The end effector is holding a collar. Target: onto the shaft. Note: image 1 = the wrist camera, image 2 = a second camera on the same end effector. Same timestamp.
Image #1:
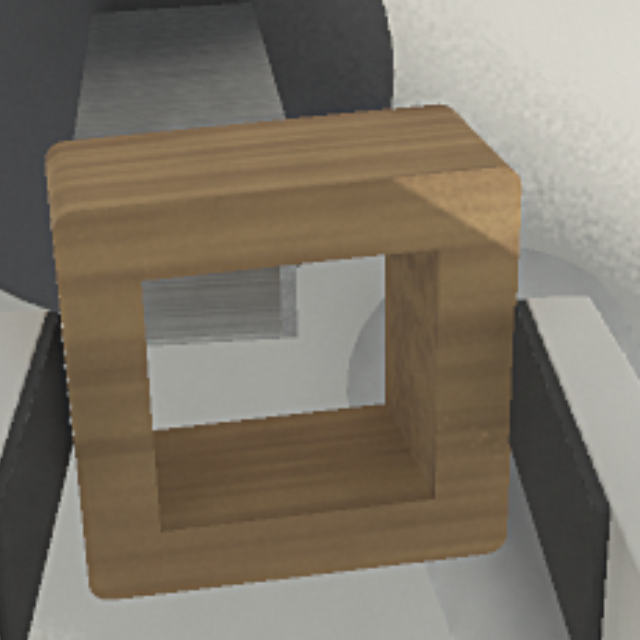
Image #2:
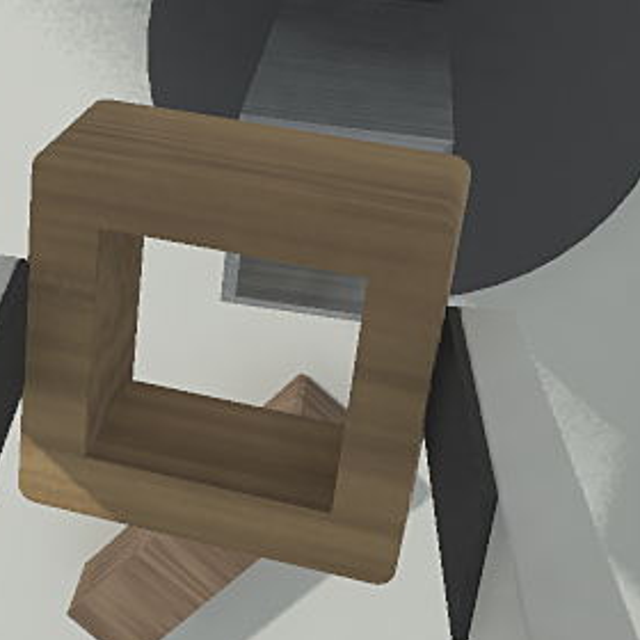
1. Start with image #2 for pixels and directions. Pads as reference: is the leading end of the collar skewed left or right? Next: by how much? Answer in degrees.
10 degrees right
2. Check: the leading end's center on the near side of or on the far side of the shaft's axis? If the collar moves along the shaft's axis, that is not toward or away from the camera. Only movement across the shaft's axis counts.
Far side
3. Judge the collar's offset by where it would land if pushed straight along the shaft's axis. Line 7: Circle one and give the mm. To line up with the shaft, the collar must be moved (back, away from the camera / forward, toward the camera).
Forward, toward the camera, 2.3 mm
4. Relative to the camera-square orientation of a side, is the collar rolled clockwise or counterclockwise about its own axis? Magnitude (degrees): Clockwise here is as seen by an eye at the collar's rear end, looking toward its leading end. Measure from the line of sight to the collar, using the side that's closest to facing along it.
19 degrees counterclockwise
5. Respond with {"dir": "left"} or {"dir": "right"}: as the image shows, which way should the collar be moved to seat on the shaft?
{"dir": "right"}
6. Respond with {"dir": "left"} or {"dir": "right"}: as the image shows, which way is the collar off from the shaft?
{"dir": "left"}
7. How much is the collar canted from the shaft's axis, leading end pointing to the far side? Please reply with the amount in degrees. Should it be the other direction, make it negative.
0
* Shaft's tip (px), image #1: (188, 256)
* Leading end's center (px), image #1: (259, 307)
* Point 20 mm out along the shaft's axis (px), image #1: (193, 337)
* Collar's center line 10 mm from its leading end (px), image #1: (278, 354)
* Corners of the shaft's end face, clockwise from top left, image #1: (89, 177), (276, 165), (282, 331), (104, 342)
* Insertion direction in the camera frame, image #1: [0.00, -0.38, 0.92]
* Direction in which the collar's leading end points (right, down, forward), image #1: [-0.10, -0.38, 0.92]
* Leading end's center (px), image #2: (255, 300)
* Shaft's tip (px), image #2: (331, 231)
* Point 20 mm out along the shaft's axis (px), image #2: (319, 303)
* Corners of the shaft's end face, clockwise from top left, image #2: (252, 137), (433, 160), (406, 321), (235, 296)
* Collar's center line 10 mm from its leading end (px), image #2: (234, 339)
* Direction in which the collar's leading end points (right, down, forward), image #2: [0.30, -0.38, 0.88]
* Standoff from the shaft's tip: 17.7 mm
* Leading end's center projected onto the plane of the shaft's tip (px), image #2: (271, 236)
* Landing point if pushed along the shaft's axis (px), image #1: (248, 238)
